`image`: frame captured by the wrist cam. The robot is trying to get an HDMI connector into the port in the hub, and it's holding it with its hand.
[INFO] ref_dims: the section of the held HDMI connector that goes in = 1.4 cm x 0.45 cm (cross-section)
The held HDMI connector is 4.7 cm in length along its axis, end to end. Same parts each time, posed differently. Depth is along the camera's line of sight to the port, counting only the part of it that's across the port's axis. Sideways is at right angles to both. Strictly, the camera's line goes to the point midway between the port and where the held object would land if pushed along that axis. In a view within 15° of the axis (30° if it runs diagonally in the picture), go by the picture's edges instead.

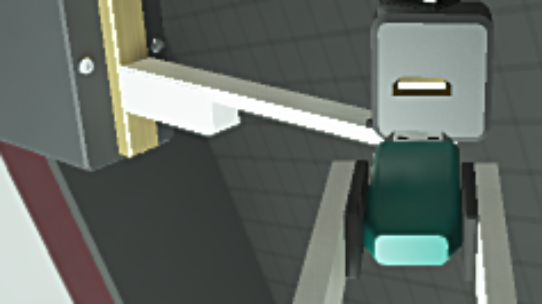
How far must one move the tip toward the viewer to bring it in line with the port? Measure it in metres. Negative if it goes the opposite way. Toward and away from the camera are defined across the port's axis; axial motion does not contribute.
0.000

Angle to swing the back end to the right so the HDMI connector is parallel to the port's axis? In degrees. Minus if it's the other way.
0

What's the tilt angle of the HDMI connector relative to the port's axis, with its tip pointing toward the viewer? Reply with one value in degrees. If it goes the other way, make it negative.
0

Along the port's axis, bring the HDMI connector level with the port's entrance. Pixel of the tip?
(421, 86)

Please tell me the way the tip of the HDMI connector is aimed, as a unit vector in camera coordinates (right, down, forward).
[0.01, -0.41, 0.91]

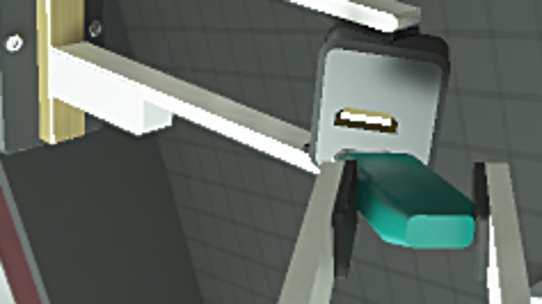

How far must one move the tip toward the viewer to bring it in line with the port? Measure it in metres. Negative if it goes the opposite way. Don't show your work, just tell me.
+0.001

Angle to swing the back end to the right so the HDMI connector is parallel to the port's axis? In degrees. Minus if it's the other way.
-17

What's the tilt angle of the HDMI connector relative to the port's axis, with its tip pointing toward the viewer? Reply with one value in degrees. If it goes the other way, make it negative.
-12

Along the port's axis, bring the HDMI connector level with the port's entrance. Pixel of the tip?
(371, 124)

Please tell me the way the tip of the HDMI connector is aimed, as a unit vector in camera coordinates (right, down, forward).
[-0.32, -0.26, 0.91]

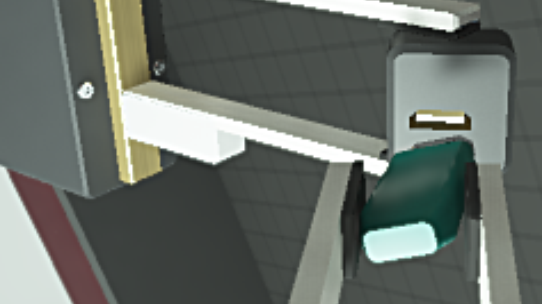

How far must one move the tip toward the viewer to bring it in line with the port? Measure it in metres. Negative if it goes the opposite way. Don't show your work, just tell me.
-0.002

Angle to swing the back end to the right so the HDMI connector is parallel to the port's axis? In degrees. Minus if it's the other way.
+8

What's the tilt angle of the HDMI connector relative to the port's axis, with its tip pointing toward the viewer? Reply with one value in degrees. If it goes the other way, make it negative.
-4

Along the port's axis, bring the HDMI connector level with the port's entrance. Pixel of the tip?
(440, 113)

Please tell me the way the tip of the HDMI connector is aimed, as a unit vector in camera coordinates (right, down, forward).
[0.15, -0.35, 0.93]

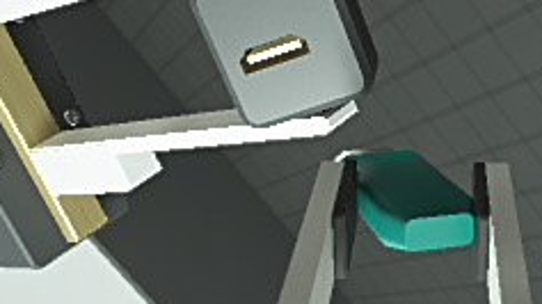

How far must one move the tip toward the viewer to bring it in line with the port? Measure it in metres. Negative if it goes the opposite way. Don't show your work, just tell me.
+0.013

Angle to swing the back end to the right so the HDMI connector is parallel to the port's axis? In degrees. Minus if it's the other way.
-15

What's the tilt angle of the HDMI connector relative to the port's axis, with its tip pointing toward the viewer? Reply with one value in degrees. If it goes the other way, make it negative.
-14

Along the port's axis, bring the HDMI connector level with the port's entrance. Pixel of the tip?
(368, 154)

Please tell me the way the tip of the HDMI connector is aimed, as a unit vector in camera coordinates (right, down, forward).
[-0.31, -0.27, 0.91]

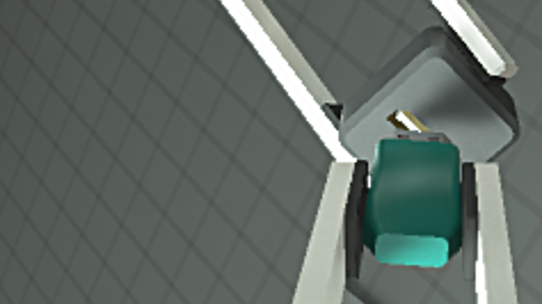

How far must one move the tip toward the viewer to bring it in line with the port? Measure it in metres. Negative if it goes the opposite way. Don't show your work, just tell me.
-0.003

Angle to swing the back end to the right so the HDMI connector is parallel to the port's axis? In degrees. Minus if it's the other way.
+1

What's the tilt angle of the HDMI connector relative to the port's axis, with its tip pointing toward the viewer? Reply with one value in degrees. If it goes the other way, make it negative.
-3

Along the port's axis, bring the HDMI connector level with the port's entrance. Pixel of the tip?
(418, 122)

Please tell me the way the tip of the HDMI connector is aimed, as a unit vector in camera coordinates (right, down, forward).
[0.01, -0.41, 0.91]

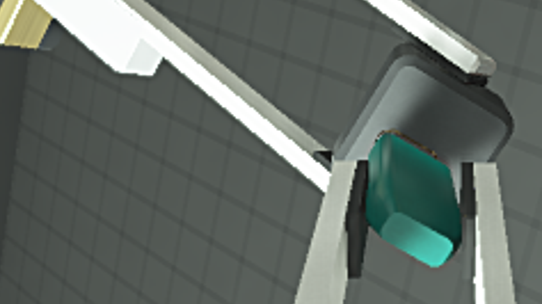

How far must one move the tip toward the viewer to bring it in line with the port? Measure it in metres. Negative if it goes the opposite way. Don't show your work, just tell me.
0.000

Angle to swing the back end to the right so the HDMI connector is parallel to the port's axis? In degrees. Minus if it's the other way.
0

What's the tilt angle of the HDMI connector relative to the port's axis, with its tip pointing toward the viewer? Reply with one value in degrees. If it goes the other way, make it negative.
0

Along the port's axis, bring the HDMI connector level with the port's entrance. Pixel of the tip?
(408, 150)

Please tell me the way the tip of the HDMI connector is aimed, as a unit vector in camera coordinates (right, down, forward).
[-0.05, -0.32, 0.94]

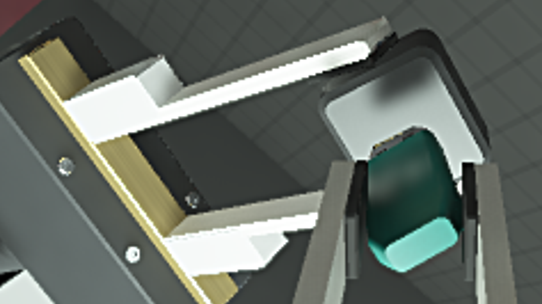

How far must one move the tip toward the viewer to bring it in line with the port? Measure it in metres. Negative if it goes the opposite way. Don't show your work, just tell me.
-0.005

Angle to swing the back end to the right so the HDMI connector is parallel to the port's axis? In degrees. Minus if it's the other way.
-6

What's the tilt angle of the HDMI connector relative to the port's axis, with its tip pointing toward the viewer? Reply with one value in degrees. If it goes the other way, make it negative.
-4

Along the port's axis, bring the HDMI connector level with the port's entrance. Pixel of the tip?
(400, 125)

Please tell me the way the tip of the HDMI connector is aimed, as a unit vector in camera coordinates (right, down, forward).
[-0.11, -0.37, 0.92]
